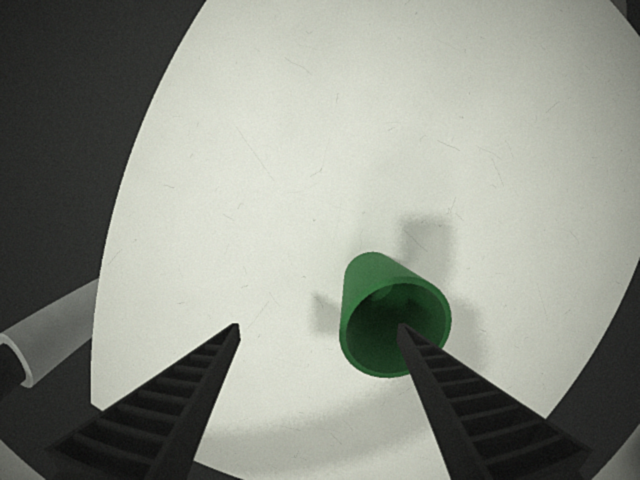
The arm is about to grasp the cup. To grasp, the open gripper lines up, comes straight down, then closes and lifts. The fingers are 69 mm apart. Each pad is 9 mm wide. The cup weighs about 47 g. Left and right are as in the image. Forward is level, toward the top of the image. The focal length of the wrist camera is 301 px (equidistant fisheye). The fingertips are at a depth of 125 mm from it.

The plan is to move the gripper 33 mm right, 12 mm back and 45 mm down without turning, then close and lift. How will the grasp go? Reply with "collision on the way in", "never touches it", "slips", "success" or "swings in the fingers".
collision on the way in
